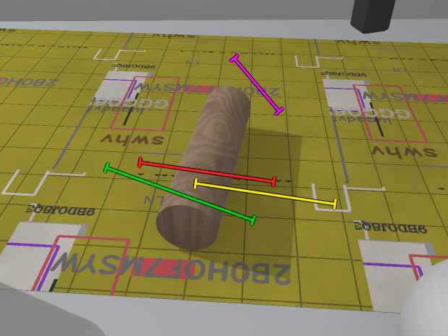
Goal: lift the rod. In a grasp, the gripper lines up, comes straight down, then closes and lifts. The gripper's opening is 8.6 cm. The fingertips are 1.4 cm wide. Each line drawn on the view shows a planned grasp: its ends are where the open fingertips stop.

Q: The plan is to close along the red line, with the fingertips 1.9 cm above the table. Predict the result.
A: It's held firmly, and lifts cleanly.
